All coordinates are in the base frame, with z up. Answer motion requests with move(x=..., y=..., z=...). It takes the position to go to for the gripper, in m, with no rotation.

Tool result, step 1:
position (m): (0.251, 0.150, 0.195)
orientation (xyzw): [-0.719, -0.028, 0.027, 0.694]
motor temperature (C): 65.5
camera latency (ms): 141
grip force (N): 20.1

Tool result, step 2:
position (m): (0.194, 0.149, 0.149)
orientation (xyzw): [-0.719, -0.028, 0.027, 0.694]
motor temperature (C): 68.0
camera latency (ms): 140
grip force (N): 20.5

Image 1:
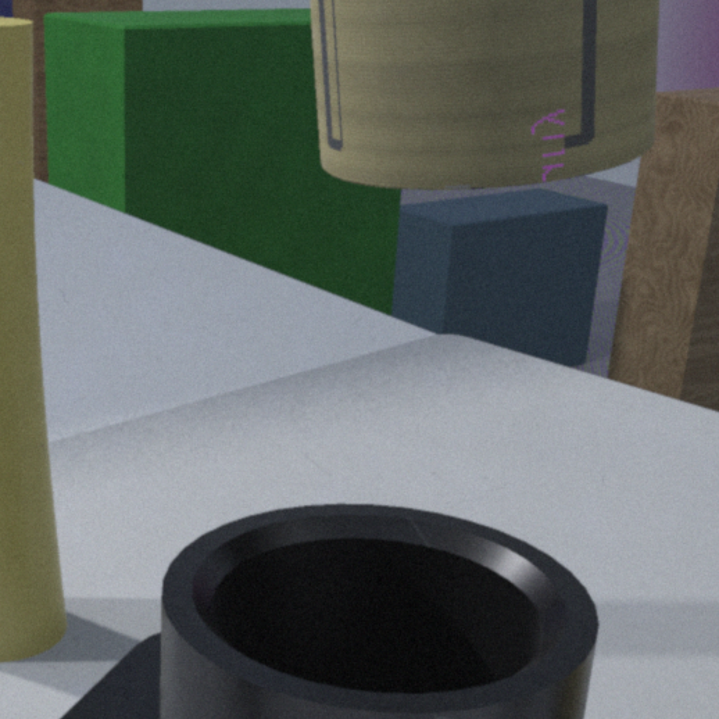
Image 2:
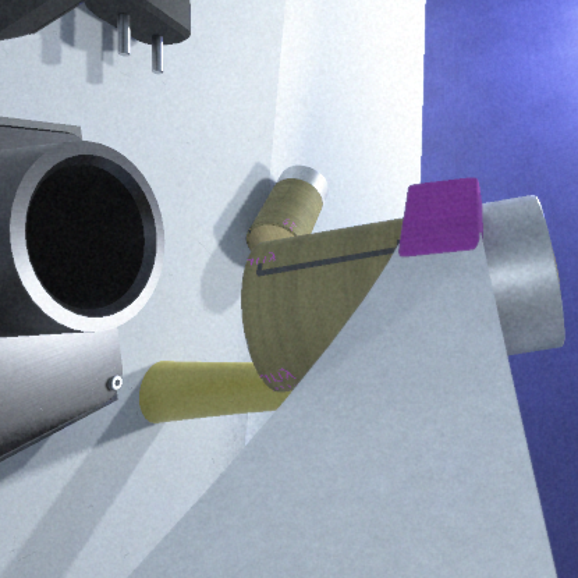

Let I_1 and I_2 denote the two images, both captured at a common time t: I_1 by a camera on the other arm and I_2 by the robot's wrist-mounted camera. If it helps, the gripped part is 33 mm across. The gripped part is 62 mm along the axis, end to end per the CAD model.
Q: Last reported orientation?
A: [-0.719, -0.028, 0.027, 0.694]

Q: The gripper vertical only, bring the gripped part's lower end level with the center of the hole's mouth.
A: move(x=0.194, y=0.149, z=0.108)
